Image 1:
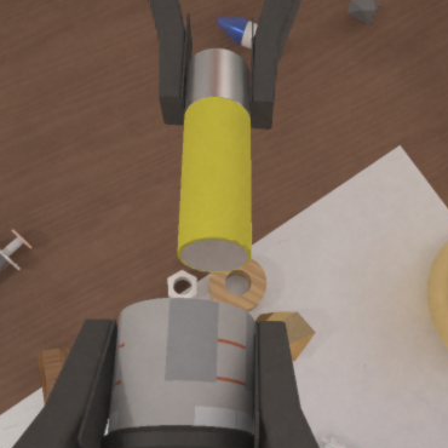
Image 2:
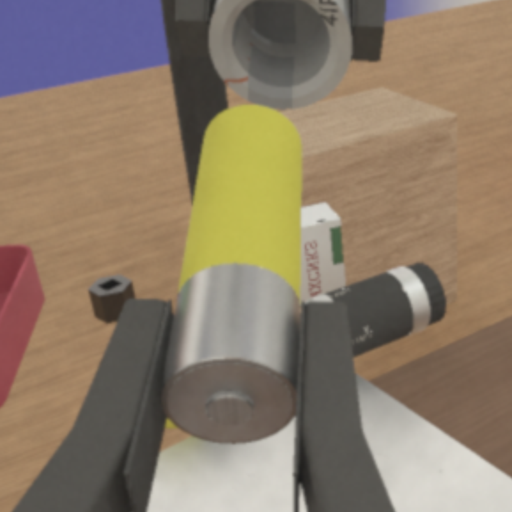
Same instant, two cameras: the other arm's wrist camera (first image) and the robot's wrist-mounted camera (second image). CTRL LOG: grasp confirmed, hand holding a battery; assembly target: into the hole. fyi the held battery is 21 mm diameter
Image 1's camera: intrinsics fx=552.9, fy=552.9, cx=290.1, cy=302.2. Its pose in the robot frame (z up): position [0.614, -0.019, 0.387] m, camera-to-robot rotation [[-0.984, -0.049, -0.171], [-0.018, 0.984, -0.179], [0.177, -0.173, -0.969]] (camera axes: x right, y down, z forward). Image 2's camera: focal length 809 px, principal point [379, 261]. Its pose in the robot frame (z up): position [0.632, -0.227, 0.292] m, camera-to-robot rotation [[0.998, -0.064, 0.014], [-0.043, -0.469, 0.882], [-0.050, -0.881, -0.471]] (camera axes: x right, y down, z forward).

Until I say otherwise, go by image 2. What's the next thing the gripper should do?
Tilt the battery's tail end 3° towards the camera, pivoting on its tip. Move the battery 0.35 cm right and 1.29 cm towards the camera. Then push it straight in.
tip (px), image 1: [214, 256]
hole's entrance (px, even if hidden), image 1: [188, 322]
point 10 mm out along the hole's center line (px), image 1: [190, 284]
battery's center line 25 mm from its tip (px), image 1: [216, 184]
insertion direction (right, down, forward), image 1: [0.02, 0.93, -0.36]
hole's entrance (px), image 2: [280, 46]
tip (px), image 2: [253, 146]
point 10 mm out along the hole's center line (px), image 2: [278, 65]
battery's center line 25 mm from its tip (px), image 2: [246, 218]
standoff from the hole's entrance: 2.40 cm
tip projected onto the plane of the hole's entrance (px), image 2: [260, 93]
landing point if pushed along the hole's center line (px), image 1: [211, 337]

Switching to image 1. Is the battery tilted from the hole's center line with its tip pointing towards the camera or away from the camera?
towards

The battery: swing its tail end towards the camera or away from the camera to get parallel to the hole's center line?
towards
